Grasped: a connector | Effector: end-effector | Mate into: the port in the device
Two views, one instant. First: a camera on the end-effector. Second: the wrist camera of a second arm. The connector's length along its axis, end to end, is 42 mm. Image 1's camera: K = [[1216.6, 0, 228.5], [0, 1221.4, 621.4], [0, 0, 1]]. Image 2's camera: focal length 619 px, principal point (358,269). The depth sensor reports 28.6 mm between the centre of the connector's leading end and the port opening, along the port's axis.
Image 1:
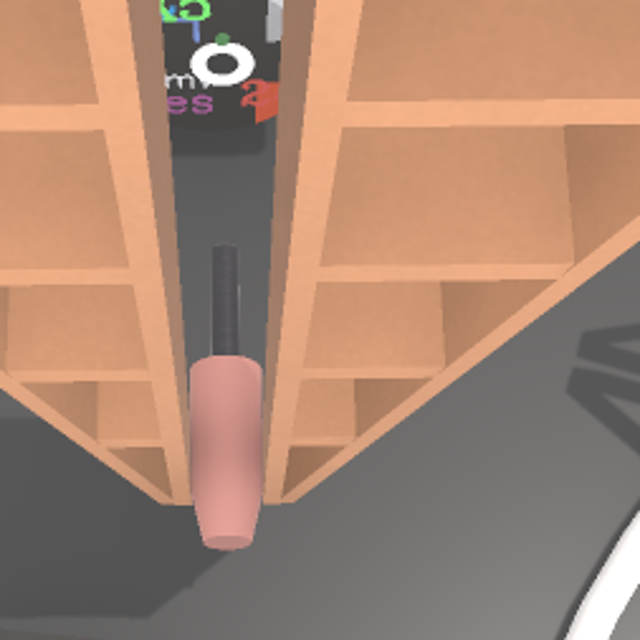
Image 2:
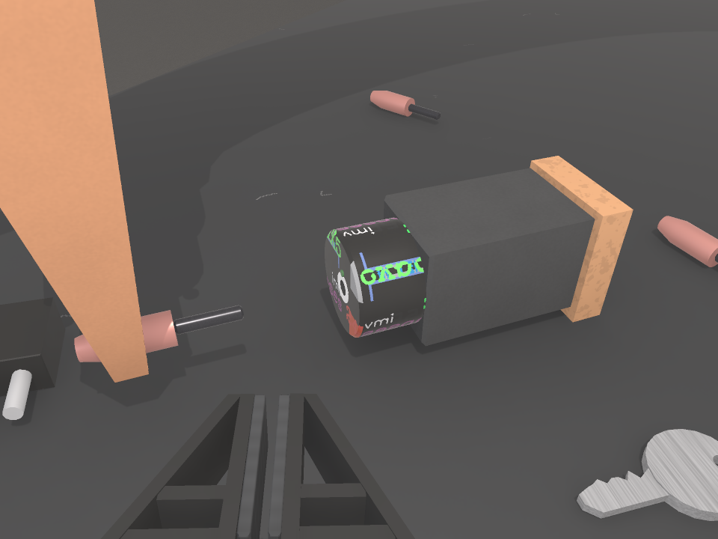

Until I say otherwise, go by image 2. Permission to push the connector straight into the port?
Yes. It's lined up and straight, so push it straight in.
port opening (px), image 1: (222,64)
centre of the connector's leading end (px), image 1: (224,248)
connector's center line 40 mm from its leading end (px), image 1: (227,530)
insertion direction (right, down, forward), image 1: [-0.01, -0.97, 0.24]
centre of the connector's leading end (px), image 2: (242,311)
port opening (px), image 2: (343,287)
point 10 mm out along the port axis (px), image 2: (308,295)
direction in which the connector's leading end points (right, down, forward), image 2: [0.93, -0.21, 0.29]
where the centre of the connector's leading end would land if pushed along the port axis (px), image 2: (343,288)
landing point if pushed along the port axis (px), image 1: (222,65)
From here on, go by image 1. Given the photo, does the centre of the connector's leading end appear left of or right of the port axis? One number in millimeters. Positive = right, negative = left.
0.0
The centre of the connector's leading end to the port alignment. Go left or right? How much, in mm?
0.0 mm
